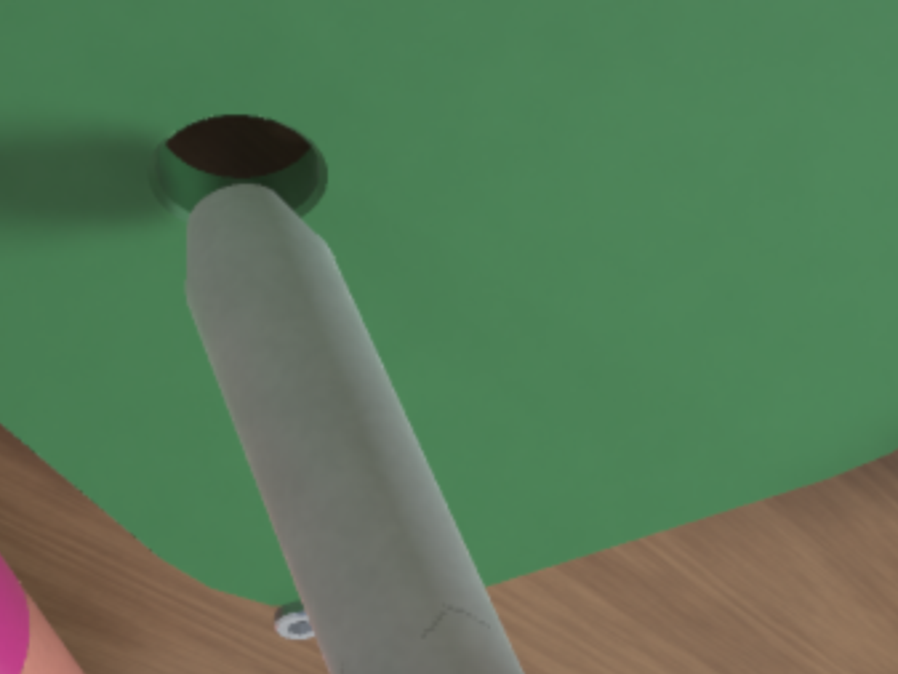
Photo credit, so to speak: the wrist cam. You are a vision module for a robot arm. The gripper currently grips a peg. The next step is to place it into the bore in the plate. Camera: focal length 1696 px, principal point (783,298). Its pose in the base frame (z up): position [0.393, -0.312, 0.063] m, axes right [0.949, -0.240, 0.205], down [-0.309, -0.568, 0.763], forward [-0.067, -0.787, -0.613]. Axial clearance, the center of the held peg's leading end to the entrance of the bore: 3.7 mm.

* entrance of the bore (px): (239,176)
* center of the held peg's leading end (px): (235,219)
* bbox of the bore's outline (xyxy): [156, 120, 320, 229]
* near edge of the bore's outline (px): (238,120)
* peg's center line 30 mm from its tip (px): (399,609)
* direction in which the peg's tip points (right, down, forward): [-0.46, -0.71, 0.53]
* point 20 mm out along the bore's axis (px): (242,432)
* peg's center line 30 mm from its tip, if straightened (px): (239,649)
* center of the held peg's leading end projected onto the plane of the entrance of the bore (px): (235,176)
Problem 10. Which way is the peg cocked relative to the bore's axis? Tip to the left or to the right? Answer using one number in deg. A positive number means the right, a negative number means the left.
-15
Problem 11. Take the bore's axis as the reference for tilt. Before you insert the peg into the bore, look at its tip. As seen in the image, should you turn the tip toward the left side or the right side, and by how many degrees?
The right side, 15 degrees
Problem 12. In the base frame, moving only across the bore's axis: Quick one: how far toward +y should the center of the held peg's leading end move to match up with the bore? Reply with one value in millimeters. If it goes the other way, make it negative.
-0.1
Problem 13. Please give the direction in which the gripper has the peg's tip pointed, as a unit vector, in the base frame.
[-0.25, 0.09, -0.96]
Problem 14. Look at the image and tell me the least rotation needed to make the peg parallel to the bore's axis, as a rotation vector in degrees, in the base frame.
[-5, -15, 0]
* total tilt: 16 deg
